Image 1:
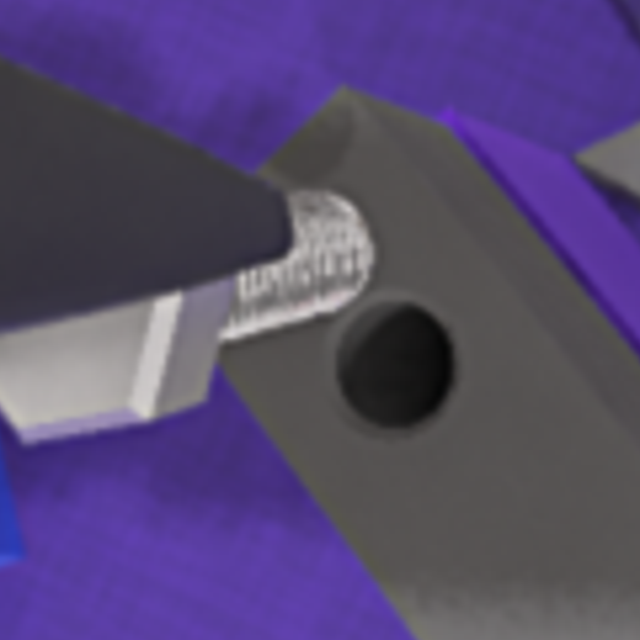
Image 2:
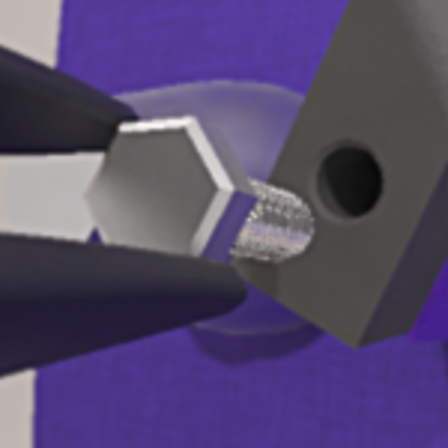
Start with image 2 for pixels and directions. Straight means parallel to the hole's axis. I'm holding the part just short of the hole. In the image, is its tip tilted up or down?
Down
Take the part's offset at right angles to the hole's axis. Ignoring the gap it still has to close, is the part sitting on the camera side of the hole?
No
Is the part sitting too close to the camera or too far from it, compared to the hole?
Too far
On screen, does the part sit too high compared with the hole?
No
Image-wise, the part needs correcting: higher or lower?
Higher
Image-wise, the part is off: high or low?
Low
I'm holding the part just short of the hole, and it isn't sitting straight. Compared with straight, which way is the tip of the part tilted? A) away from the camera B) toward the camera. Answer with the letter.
A
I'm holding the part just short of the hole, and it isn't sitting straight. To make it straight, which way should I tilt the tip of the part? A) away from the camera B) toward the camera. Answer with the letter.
B
